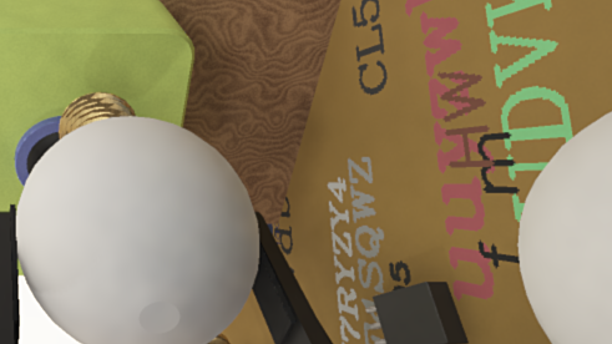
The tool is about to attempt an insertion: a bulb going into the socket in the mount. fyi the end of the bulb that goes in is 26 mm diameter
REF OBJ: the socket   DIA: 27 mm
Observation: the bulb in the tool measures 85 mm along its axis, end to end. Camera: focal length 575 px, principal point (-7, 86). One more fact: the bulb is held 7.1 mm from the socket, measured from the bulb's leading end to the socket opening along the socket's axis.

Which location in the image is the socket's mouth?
(64, 163)

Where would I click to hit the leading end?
(96, 126)

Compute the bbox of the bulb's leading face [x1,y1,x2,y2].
[61, 93, 133, 157]

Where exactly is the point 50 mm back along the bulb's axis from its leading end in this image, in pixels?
(125, 212)

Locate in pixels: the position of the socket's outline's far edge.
(71, 193)

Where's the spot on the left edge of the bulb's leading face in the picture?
(61, 134)

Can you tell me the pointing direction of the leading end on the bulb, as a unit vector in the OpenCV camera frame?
[0.03, -0.36, 0.93]

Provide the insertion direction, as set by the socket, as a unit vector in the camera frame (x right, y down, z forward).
[0.01, -0.45, 0.89]

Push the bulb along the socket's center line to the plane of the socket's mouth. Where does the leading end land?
(93, 115)

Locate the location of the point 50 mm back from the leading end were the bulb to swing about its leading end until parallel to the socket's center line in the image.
(127, 228)

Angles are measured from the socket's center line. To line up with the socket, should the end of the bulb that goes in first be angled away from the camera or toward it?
toward

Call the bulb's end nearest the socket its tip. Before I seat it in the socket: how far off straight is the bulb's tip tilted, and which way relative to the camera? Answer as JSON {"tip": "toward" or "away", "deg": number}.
{"tip": "away", "deg": 5.7}

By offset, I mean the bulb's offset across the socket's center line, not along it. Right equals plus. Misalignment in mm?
14 mm

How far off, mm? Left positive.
-14 mm

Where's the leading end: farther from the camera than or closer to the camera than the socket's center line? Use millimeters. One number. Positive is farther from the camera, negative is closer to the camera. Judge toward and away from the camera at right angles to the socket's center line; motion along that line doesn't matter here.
-17
